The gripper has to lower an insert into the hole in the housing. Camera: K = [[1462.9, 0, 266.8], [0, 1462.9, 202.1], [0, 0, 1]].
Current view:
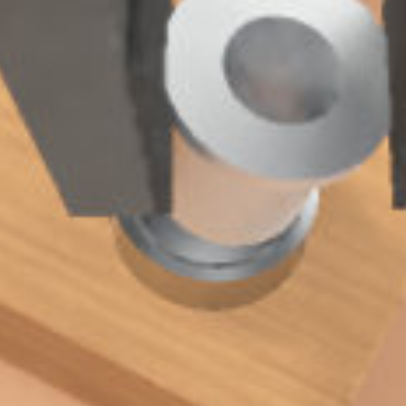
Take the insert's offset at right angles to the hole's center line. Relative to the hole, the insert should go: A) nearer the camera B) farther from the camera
B

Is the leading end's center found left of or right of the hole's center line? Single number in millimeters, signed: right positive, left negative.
+1.2

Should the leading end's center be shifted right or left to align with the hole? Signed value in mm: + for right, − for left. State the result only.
-1.2

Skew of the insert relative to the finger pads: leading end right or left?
Left

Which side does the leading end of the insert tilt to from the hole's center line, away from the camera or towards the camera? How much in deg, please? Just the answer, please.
Towards, 2 degrees

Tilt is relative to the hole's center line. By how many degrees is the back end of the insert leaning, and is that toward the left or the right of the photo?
9°, toward the right.
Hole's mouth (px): (215, 183)
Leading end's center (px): (229, 172)
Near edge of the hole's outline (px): (205, 258)
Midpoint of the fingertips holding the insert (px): (280, 109)
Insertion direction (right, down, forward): [-0.09, 0.41, 0.91]
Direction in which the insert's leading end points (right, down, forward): [-0.24, 0.40, 0.88]
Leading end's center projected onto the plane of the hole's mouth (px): (225, 201)
